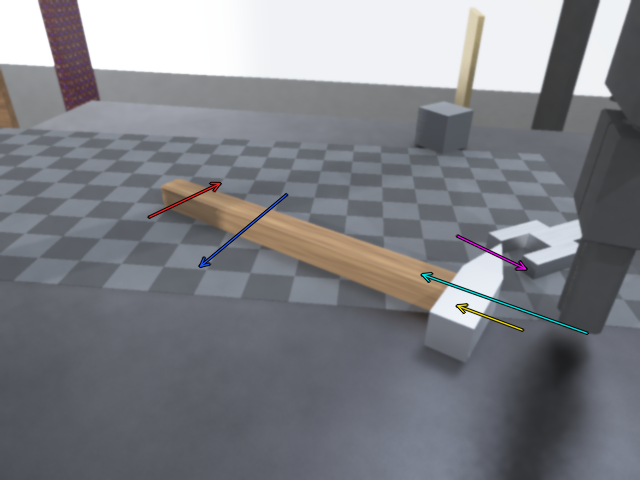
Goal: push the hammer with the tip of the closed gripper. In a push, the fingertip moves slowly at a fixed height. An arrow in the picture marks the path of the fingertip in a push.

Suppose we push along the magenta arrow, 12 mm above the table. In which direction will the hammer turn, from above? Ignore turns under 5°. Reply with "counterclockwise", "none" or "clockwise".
clockwise
